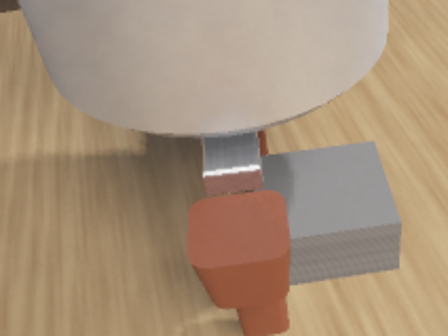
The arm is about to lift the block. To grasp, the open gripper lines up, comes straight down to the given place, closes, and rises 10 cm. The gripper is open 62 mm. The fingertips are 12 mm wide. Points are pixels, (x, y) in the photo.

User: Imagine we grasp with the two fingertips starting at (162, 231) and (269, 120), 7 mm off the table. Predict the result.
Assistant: The fingers miss it, and close on air.
